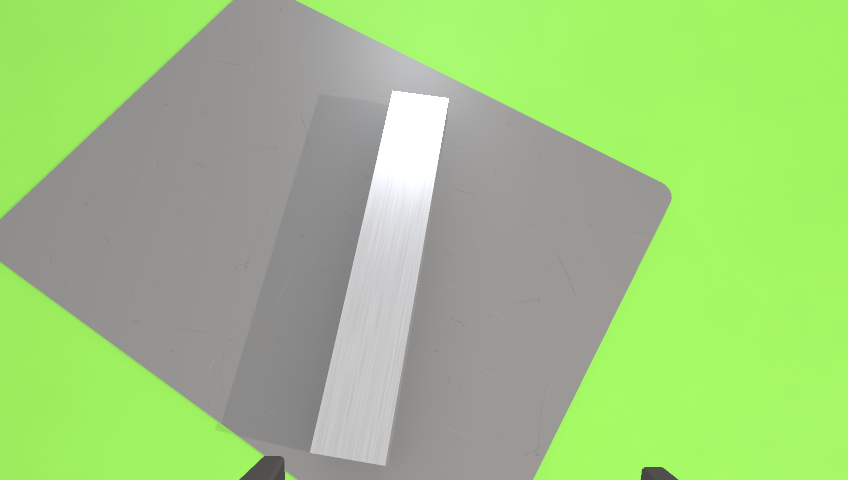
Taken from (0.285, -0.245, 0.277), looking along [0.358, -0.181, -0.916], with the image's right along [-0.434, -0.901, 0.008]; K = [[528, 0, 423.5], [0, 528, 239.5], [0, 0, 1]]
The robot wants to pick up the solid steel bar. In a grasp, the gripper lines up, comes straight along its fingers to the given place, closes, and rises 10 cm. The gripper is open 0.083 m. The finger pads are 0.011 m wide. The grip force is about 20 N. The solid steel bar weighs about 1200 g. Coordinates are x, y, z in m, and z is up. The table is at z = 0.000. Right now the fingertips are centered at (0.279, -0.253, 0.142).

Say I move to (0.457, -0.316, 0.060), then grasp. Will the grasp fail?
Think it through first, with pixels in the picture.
Open fingertips: (319, 77) and (479, 81)
Their height above the table: 0.060 m
Way in: clear.
Between the pads: nothing. They close 0.042 m short of it.
Answer: Yes
